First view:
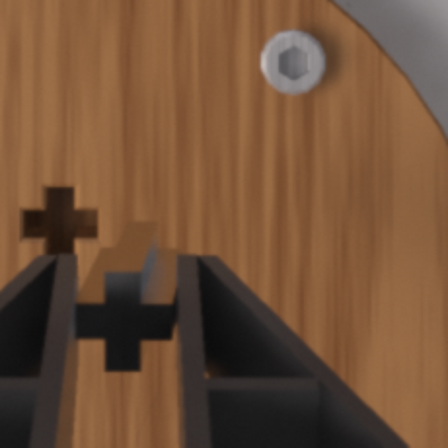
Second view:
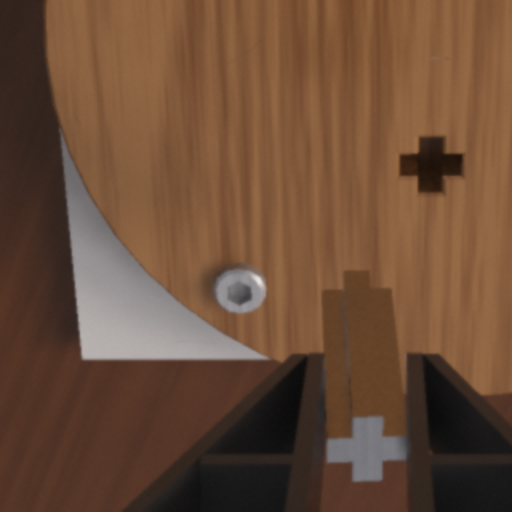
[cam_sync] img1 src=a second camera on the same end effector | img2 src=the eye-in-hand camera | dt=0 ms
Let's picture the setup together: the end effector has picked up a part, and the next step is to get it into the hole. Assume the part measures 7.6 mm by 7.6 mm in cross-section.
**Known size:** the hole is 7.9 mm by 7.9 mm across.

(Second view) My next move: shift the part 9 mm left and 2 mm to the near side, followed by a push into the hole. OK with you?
No. That move goes the wrong way. Swing the part's rear end 3 deg left and 3 deg to the near side, pivoting on its leading end. Shift the part 9 mm right and 2 mm to the near side. Then guide it straight in.
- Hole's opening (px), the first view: (60, 224)
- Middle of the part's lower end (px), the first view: (143, 263)
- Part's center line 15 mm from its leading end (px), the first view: (131, 297)
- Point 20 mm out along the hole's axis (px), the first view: (49, 268)
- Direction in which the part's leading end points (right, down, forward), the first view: [0.06, 0.04, 1.00]
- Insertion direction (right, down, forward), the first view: [0.00, 0.00, 1.00]
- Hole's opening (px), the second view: (430, 166)
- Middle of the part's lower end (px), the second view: (356, 299)
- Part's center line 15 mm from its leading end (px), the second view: (363, 388)
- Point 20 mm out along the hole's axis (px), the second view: (435, 249)
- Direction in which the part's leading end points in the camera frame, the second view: [-0.06, -0.42, 0.91]
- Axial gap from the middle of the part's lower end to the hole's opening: 27 mm
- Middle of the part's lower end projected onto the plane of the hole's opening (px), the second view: (360, 181)
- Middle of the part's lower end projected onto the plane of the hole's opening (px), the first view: (144, 204)
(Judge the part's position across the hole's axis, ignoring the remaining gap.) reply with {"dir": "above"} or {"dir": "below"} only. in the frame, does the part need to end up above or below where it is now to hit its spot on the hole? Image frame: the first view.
{"dir": "below"}
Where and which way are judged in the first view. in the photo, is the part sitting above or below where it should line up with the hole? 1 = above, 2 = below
1
